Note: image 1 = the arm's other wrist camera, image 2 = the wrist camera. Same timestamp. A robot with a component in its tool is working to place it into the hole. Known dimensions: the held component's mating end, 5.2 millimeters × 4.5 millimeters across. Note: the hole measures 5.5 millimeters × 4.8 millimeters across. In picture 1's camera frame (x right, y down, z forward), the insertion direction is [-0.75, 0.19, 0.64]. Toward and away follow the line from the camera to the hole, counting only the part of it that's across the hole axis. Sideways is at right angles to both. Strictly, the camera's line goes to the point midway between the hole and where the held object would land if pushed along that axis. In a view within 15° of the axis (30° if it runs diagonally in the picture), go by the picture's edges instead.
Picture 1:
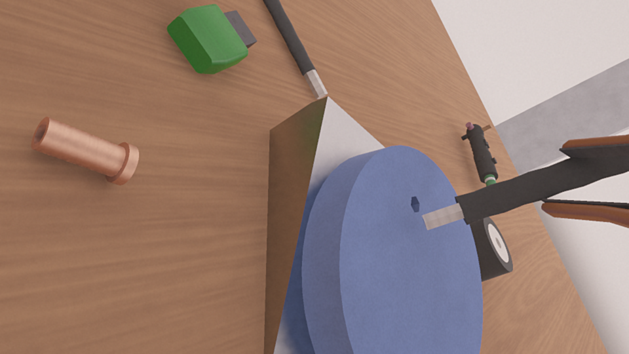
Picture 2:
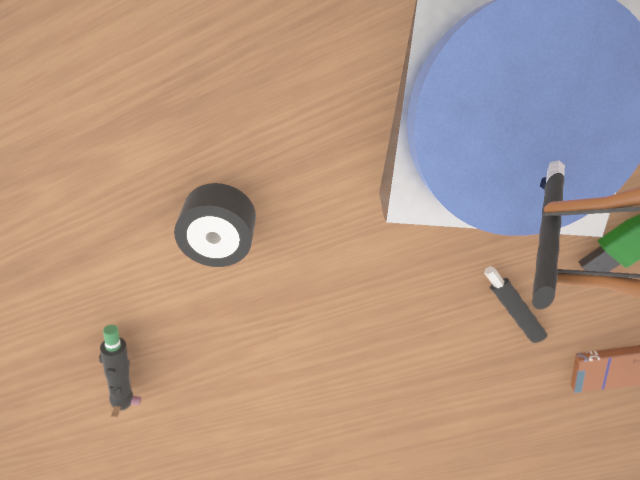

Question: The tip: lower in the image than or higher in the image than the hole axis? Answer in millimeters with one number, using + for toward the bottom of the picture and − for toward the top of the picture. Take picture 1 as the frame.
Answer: +6

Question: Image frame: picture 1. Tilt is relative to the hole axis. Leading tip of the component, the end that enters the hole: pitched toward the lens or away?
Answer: Toward the lens

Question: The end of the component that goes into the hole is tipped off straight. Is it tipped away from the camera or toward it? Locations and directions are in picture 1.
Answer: toward

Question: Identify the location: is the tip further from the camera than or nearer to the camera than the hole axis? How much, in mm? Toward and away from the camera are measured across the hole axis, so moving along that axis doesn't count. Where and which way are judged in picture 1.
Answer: Nearer, 3 mm

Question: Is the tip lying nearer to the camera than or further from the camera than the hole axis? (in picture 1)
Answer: Nearer

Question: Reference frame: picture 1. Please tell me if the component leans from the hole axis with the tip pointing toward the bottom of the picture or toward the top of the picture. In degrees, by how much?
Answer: Down, 10°

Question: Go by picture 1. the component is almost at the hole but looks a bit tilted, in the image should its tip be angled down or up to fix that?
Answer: its tip should be angled up.

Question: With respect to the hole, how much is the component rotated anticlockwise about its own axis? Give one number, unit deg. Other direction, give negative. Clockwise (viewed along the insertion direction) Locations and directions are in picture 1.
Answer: 0
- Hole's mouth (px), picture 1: (415, 204)
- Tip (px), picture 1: (424, 222)
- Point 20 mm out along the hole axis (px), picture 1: (480, 193)
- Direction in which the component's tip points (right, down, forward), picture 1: [-0.93, 0.33, 0.12]
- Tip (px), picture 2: (556, 166)
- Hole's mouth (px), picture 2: (547, 182)
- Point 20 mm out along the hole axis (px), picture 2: (578, 199)
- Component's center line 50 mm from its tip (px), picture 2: (545, 271)
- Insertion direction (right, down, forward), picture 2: [-0.01, -0.36, 0.93]
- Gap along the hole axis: 3 mm
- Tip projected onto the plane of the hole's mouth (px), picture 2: (551, 164)
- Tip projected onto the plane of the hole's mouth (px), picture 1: (414, 224)

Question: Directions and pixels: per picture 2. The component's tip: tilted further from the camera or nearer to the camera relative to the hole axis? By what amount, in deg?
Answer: Further, 14°

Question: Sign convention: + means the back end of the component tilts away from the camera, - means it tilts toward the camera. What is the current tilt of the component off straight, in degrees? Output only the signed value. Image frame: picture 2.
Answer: -14
